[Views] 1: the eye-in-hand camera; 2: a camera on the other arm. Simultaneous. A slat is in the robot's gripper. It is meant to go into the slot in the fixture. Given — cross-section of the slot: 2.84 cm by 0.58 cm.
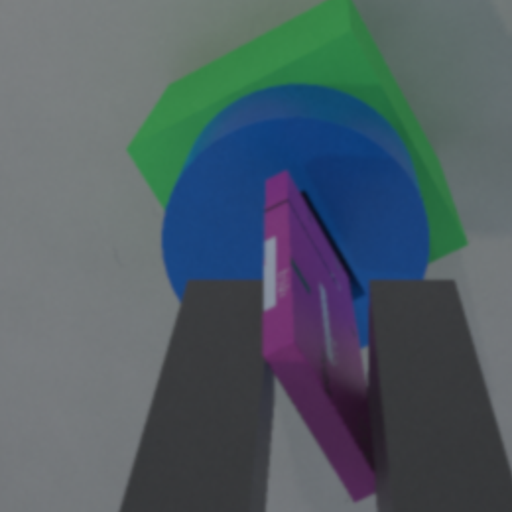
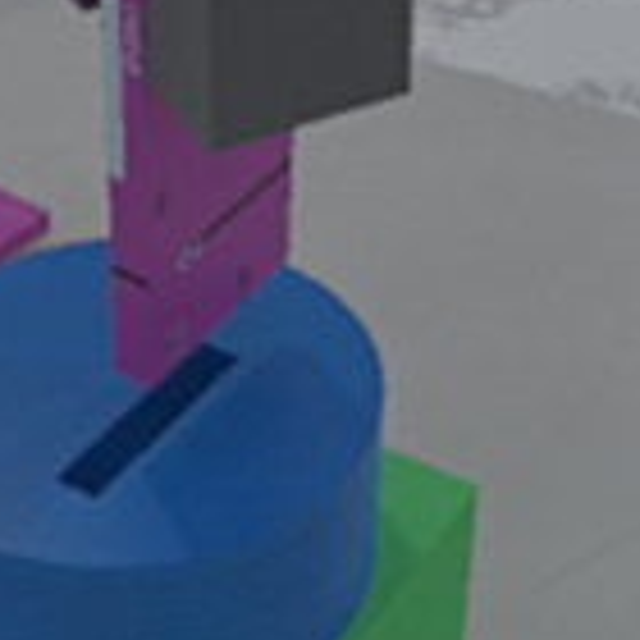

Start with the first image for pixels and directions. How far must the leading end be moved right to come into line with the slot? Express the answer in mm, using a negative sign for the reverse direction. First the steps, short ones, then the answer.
Leading end at (307, 229), slot at (324, 248)
Gap along the axis ≈ 9.1 mm
Pushed straight in, it lands at (308, 211)
Its miss has a component of 17.1 px left
Scale that way ≈ 4.57 px/mm
Offset = 17.1 / 4.57 = 3.7 mm
Answer: 3.7
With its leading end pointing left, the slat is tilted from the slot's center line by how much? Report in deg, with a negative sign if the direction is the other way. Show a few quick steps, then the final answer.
Leading end at (307, 229)
50 mm back along its center line: (320, 374)
If it were straight, that would be at (299, 373)
The difference has a component of 21.0 px right
At about 6.62 px/mm, that's 21.0 / 6.62 = 3.2 mm
Its tail end leans asin(3.2 / 50) = 4° that way, so its leading end points left
Answer: 4
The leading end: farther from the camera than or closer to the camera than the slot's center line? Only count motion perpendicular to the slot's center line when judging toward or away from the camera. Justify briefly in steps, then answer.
The first image: leading end at (307, 229), slot at (324, 248)
The second image: leading end at (205, 313), slot at (151, 415)
Let g be the gap along the axis, d the offset away from the first image's camera, and s the offset to the right in the first image
s ≈ -3.7 mm
In the first image it looks -3.9 mm out along the axis: 0.44 g + 0.9 d + 0.02 s = -3.9
In the second image it looks 11.3 mm out along the axis: 0.75 g - 0.25 d - 0.61 s = 11.3
Solving: g = 9.1 mm, d = -8.7 mm
Answer: closer
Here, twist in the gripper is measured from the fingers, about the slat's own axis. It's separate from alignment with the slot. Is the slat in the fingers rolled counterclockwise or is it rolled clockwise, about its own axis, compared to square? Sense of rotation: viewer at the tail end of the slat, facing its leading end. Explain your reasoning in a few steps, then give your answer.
Across its leading end, its midline runs from (297, 234) to (317, 224)
Square in the fingers, that would run from (295, 229) to (319, 229)
So it's rolled about 28° counterclockwise
Answer: counterclockwise
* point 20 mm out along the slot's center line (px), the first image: (323, 294)
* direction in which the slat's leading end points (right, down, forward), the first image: [-0.06, -0.24, 0.97]
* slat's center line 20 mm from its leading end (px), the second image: (206, 175)
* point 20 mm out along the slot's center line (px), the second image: (144, 276)
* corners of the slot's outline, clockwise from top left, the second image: (53, 479), (201, 341), (241, 357), (96, 499)
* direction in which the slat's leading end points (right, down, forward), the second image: [-0.09, 0.77, 0.64]
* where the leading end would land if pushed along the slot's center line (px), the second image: (207, 374)
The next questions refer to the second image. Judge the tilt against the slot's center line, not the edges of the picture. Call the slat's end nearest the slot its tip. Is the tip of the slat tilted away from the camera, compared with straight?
Yes
